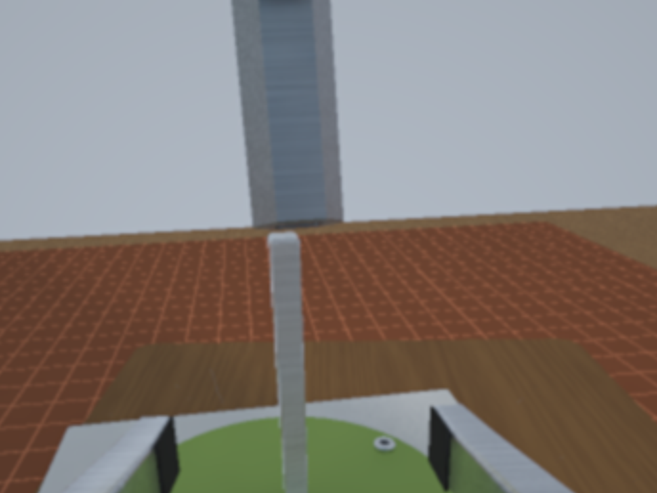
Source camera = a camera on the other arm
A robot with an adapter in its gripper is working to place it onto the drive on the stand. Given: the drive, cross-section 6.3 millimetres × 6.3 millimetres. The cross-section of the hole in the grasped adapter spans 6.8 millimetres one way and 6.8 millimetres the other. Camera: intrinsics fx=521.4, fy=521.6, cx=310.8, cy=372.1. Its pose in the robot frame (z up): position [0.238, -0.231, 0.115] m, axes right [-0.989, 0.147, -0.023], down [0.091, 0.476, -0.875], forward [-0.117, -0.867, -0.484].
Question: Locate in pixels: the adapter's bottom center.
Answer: (298, 225)

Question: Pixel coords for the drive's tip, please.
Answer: (283, 235)

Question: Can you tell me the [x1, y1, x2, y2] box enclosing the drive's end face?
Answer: [270, 231, 297, 239]

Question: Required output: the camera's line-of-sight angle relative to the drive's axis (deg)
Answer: 76 deg

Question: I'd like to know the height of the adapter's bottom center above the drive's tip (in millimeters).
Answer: 10.8 mm

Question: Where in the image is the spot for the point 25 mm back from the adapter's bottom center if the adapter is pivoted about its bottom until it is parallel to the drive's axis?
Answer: (291, 15)

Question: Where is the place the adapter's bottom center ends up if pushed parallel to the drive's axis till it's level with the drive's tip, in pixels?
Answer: (301, 296)

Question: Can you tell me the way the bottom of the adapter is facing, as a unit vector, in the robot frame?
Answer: [-0.01, 0.30, -0.95]

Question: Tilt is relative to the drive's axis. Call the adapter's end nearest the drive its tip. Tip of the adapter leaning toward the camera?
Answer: Yes

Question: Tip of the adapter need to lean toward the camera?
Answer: No

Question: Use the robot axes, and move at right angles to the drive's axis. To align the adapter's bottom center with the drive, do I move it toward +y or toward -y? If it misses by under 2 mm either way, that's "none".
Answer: -y

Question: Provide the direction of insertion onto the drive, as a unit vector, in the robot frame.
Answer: [0.00, 0.00, -1.00]

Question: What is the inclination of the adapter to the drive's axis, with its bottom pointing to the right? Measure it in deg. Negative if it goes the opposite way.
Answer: 2

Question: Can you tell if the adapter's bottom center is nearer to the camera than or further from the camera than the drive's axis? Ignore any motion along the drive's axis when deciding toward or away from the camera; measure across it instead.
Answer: nearer

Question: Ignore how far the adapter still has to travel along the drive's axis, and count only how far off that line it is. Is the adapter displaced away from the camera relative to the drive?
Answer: No
